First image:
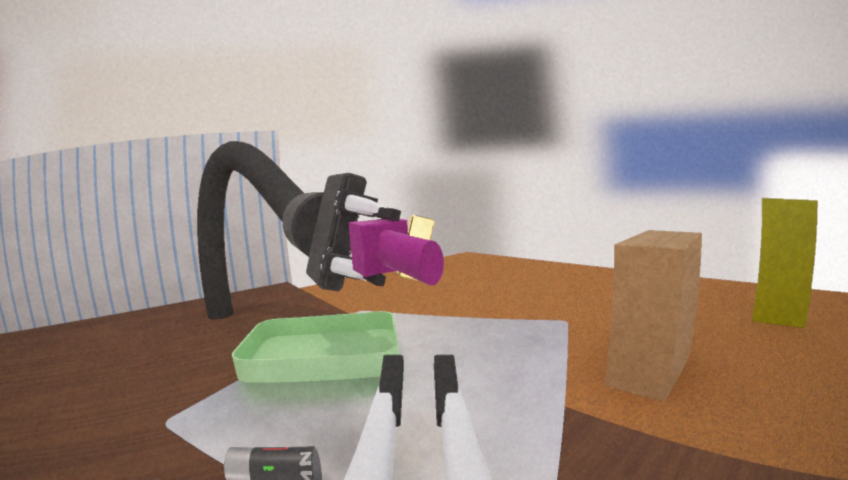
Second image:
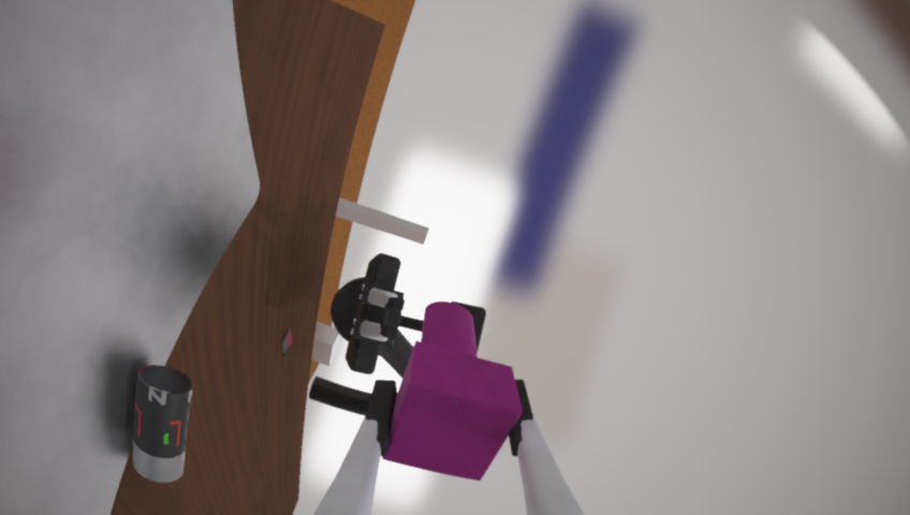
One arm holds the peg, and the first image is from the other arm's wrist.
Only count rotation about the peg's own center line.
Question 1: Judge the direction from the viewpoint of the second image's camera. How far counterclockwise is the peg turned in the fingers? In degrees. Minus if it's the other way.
-19
